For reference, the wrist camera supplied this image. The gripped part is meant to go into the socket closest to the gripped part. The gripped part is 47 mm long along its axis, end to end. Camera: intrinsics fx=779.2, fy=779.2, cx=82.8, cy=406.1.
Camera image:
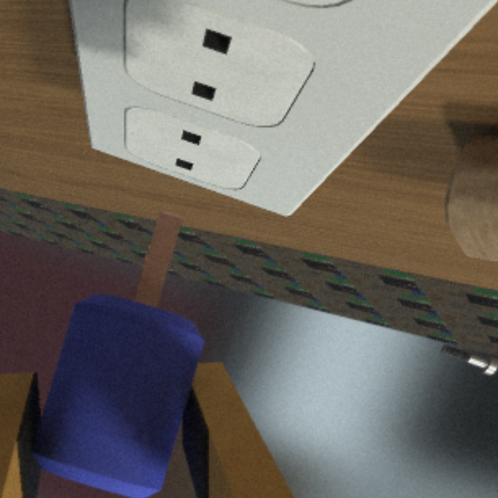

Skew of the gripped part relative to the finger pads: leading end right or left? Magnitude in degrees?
right, 19°
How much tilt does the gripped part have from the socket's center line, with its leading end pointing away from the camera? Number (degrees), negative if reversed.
4
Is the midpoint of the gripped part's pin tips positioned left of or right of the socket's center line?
right
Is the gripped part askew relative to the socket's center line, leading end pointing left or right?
left
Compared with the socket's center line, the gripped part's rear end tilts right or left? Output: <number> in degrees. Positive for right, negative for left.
4
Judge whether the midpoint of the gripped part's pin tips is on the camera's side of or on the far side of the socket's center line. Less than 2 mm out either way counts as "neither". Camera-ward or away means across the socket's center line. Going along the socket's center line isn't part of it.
neither
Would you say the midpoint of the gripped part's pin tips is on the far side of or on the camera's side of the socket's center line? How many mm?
far side, 1 mm
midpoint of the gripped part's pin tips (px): (164, 233)
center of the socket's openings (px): (209, 68)
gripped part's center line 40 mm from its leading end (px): (102, 441)
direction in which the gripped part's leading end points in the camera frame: [0.28, -0.96, 0.02]
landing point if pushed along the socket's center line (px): (222, 74)
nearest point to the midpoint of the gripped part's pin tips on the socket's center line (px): (151, 227)
